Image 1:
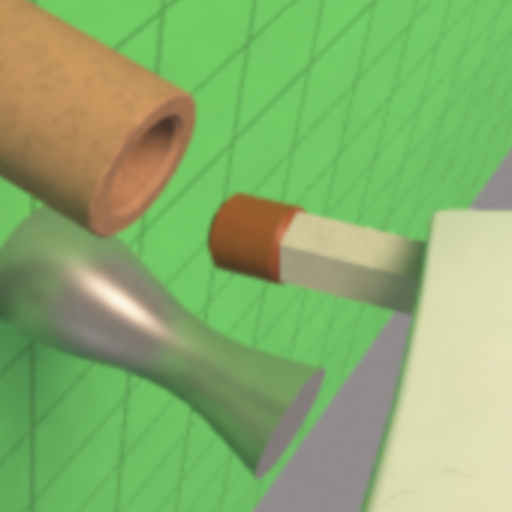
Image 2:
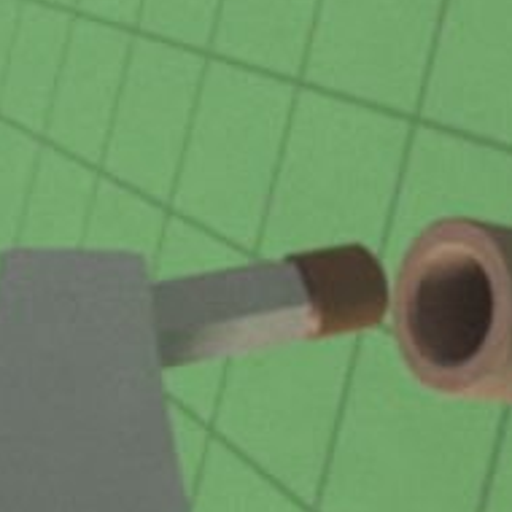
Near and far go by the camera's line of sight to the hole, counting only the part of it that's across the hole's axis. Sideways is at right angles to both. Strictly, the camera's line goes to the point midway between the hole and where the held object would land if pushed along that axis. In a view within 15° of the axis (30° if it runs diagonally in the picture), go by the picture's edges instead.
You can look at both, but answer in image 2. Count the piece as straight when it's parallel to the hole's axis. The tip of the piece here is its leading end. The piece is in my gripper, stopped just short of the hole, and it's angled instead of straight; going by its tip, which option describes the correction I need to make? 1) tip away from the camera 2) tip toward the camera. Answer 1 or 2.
1

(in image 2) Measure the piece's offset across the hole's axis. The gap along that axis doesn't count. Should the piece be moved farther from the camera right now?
Yes

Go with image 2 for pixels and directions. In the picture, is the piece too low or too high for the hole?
It's too high in the picture.

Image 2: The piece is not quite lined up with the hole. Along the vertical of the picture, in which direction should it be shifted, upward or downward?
Downward

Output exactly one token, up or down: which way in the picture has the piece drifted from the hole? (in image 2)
up

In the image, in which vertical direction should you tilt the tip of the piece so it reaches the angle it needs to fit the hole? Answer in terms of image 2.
Down
